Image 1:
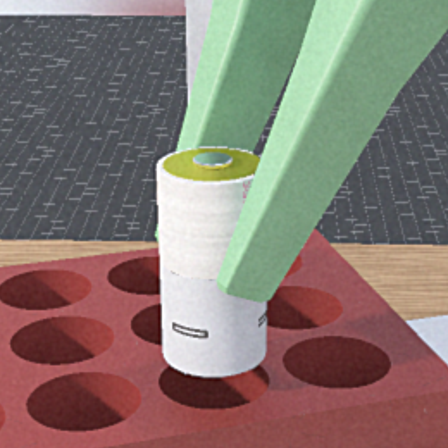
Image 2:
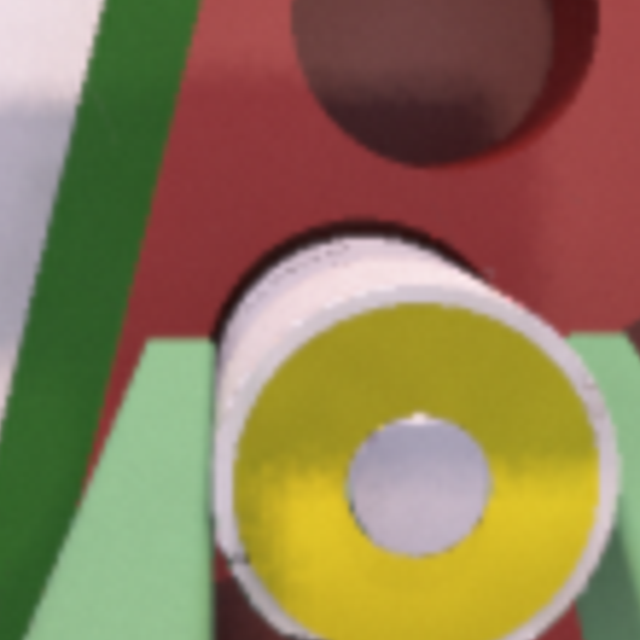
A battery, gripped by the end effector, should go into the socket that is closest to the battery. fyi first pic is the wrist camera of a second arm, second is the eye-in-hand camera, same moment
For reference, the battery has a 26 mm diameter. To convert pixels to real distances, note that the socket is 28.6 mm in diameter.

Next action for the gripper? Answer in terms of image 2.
It's lined up and straight, so slide it straight in.
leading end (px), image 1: (214, 352)
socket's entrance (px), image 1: (214, 380)
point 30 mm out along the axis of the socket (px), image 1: (212, 274)
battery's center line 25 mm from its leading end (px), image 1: (213, 262)
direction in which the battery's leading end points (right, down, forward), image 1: [0.00, 0.88, 0.47]
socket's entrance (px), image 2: (361, 373)
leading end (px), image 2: (364, 385)
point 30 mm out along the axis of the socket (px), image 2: (386, 419)
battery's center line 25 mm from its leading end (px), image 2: (386, 427)
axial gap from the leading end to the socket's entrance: 8.3 mm
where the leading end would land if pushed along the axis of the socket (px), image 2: (358, 373)
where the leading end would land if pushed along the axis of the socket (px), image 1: (214, 380)
